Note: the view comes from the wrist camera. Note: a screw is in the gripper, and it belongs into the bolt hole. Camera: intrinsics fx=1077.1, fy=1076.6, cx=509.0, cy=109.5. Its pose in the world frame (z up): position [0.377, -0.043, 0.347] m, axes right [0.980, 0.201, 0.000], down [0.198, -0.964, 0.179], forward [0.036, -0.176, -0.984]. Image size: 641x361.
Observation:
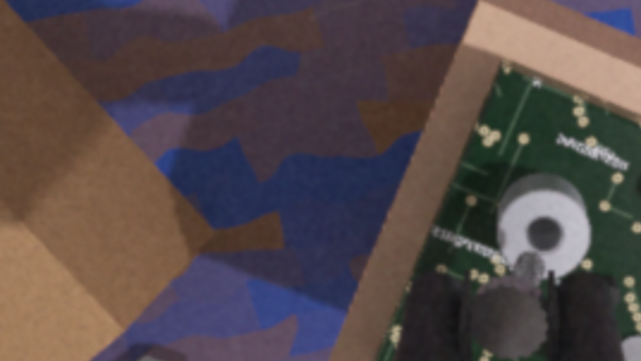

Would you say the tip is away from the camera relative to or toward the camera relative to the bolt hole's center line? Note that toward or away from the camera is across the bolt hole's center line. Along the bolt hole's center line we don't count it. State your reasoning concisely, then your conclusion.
Tip at (531, 263), bolt hole at (543, 235)
Gap along the axis ≈ 10.8 mm
Pushed straight in, it lands at (530, 246)
Its miss has a component of 10.2 px away from the camera
Scale that way ≈ 4.74 px/mm
Offset = 10.2 / 4.74 = 2.2 mm
Answer: away
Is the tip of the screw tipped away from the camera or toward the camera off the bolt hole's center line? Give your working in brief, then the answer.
Tip at (531, 263)
20 mm back along its center line: (511, 312)
If it were straight, that would be at (533, 300)
The difference has a component of 11.4 px away from the camera
At about 5.43 px/mm, that's 11.4 / 5.43 = 2.1 mm
Its rear end leans asin(2.1 / 20) = 6° that way, so its tip points toward the camera
Answer: toward
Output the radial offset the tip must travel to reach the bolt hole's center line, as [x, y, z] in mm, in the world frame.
[2.2, 2.9, 0.0]
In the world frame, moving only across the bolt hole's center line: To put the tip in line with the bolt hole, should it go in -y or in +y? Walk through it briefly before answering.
Move right ≈ 3.0 mm, along [0.96, 0.28, 0.00]
Move away from the camera ≈ -2.1 mm, along [0.28, -0.96, 0.00]
y: 3.0 × 0.28 + -2.1 × -0.96 = 2.9 mm
Answer: +y
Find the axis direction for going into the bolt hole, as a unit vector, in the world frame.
[0.00, 0.00, -1.00]
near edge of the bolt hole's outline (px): (542, 218)
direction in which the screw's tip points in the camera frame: [0.19, -0.29, 0.94]
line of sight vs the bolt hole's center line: 17 degrees
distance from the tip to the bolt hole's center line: 3.7 mm
